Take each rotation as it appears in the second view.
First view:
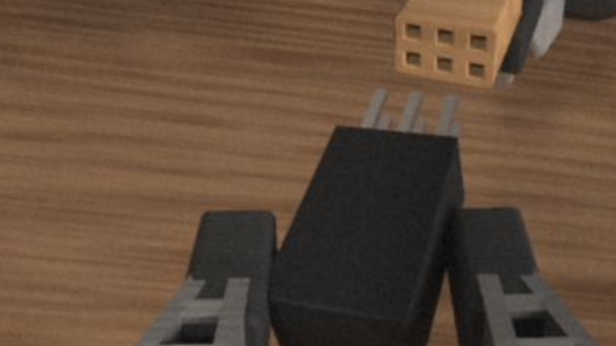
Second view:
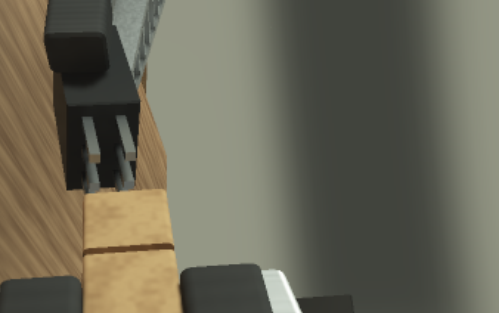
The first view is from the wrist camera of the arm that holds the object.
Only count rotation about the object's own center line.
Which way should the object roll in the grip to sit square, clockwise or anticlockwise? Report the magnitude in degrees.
10° anticlockwise
